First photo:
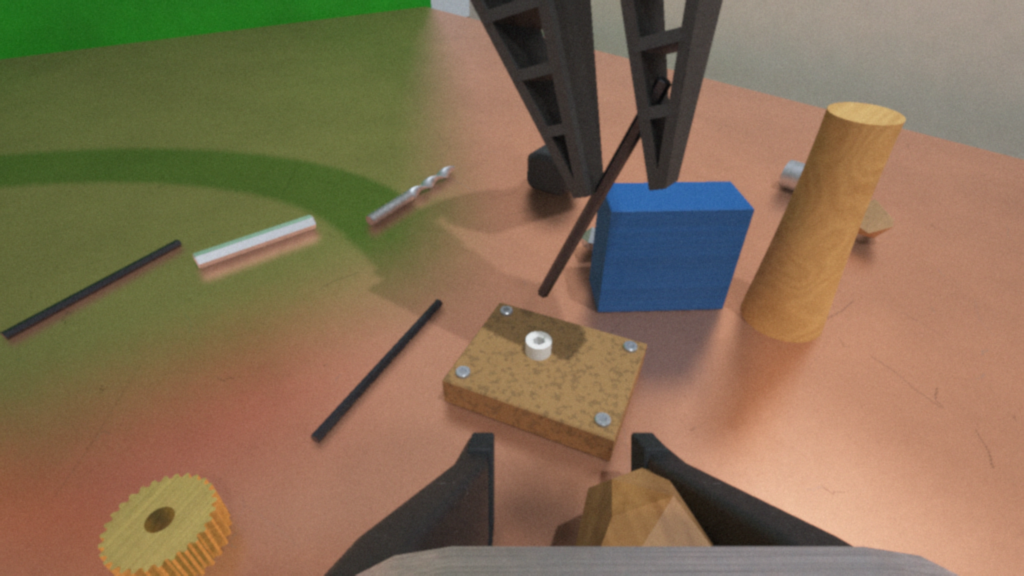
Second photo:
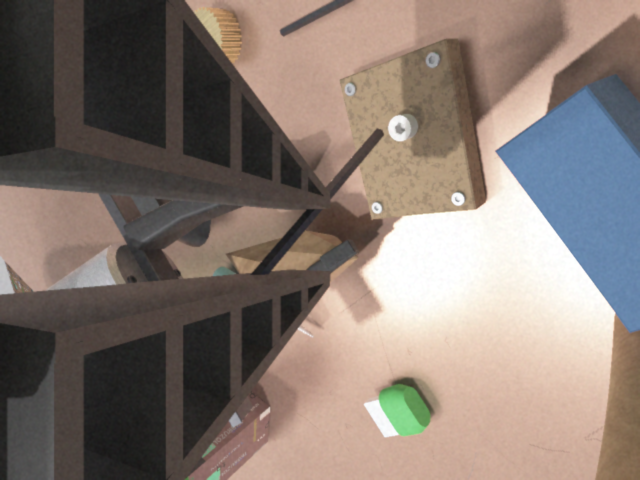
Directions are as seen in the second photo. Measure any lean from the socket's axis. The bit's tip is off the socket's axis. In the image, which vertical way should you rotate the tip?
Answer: Down
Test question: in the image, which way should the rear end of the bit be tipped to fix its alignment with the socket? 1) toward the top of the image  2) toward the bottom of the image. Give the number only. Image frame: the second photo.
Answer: 1
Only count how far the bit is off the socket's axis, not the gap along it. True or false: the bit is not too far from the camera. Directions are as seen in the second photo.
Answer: True
